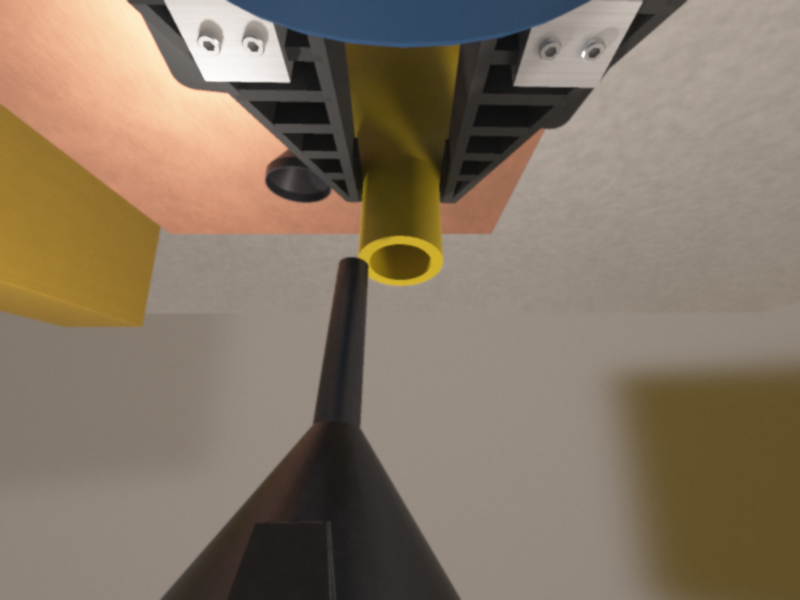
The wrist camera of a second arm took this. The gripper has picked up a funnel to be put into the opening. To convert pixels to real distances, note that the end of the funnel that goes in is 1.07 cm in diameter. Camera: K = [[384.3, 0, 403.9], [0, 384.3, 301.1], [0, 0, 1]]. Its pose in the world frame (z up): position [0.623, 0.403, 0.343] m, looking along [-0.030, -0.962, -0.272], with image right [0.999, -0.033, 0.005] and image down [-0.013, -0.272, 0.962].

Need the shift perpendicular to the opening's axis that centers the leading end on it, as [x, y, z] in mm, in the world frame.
[13.0, -4.8, 1.2]
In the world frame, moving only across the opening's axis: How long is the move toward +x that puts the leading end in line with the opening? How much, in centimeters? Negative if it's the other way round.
1.30
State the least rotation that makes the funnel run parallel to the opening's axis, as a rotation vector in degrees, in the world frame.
[1, 1, 0]
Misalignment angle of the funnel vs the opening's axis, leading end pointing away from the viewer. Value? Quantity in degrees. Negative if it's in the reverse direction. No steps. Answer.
1
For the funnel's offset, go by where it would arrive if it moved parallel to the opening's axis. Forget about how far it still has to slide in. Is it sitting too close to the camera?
Yes
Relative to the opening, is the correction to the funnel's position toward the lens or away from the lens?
Away from the lens
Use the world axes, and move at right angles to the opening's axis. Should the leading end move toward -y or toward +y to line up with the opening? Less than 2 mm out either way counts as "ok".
-y
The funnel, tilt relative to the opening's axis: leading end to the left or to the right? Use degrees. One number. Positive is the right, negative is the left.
1
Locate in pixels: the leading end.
[353, 266]
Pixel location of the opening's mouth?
[400, 263]
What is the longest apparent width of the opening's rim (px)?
62
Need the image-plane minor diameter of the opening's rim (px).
36
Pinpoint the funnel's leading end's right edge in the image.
[368, 267]
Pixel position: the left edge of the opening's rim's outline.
[369, 261]
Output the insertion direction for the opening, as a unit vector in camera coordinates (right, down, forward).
[0.00, -0.87, 0.49]
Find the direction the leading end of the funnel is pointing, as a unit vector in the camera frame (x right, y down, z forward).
[0.02, -0.86, 0.51]
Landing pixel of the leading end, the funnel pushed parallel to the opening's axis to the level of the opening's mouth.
[354, 254]
